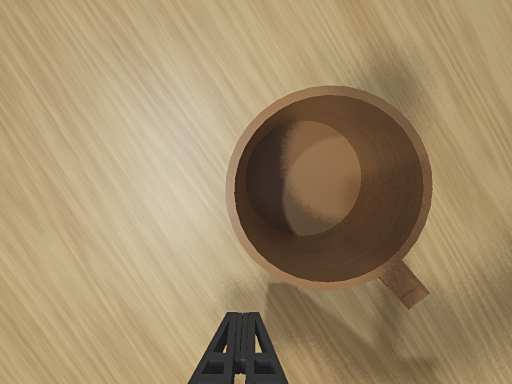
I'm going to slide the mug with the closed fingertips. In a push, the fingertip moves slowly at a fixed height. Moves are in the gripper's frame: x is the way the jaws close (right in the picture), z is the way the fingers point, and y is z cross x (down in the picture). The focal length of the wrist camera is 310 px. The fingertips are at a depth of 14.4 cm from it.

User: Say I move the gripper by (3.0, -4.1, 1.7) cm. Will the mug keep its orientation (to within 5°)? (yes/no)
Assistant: yes
